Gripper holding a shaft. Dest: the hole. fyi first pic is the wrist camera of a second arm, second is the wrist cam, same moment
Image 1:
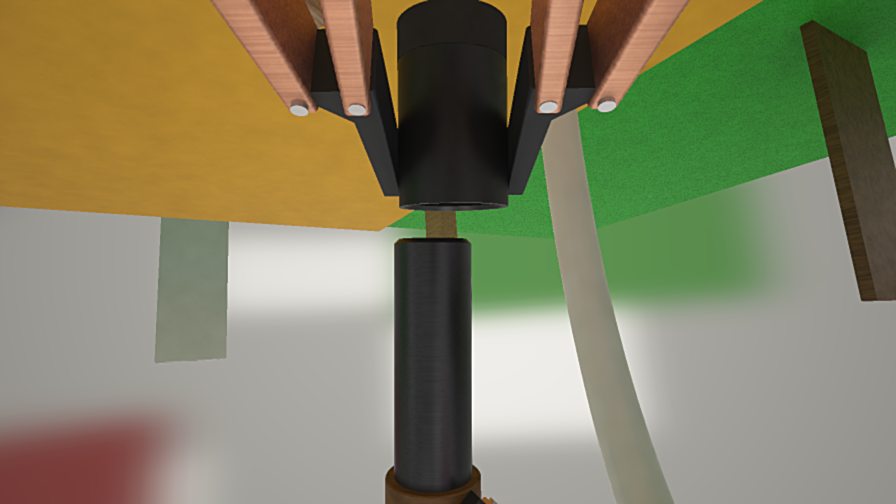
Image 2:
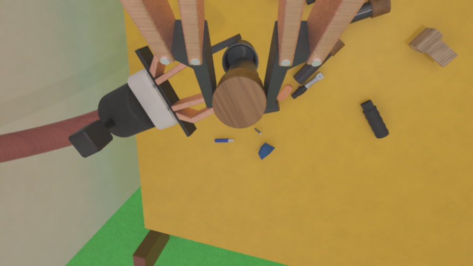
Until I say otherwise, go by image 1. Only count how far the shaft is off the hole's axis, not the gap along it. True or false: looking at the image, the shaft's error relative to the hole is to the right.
False
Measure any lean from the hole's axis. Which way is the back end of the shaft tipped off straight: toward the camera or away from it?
The back end is tipped toward the camera.
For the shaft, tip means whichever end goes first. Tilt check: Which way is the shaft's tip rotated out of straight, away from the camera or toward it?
The tip is rotated 2° away from the camera.
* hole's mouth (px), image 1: (453, 207)
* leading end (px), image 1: (432, 238)
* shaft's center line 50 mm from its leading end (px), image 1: (433, 377)
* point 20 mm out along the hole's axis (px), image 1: (454, 262)
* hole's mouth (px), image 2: (240, 62)
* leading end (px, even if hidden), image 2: (242, 70)
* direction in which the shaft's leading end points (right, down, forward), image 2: [0.04, -0.41, 0.91]
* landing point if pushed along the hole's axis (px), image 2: (242, 69)
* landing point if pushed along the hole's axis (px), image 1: (432, 207)
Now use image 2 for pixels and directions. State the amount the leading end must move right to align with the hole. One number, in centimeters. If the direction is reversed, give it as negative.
-0.28
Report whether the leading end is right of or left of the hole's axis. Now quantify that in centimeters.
right, 0.28 cm
